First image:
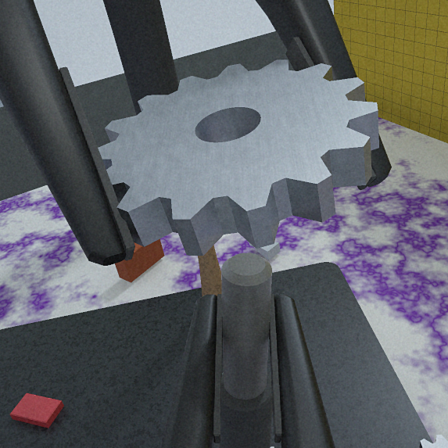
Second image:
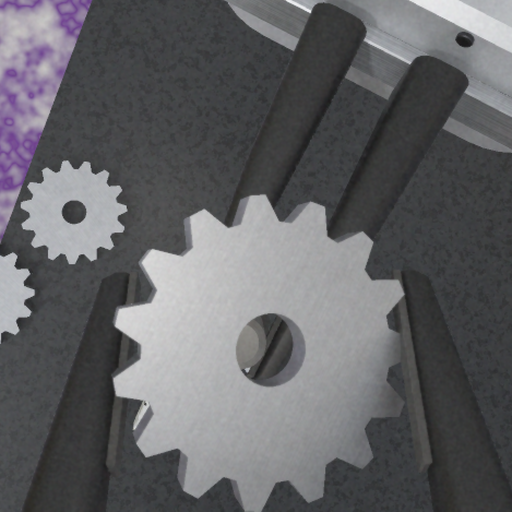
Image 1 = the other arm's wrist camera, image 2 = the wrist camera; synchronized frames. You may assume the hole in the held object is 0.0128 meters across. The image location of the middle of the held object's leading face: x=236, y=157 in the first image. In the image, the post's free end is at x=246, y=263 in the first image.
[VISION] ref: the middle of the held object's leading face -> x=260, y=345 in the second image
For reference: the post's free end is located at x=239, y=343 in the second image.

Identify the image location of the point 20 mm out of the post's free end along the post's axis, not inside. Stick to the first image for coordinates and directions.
x=247, y=191
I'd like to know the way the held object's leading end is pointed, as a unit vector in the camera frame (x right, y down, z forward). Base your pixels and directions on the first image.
[0.20, 0.75, 0.64]
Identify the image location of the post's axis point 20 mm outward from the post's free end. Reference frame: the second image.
x=237, y=354
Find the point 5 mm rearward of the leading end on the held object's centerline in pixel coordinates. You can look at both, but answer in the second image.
x=267, y=348
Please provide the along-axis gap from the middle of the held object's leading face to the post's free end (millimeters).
30.2
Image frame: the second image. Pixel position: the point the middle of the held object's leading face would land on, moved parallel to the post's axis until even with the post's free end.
x=258, y=330
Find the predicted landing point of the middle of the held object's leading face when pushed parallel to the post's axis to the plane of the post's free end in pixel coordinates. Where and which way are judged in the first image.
x=236, y=276
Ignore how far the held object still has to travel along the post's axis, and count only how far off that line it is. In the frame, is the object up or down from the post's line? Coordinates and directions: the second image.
It's up from the line in the frame.
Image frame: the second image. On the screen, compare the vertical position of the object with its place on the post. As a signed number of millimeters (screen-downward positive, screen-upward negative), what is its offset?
-2.9 mm
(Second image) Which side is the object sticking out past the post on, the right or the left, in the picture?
right
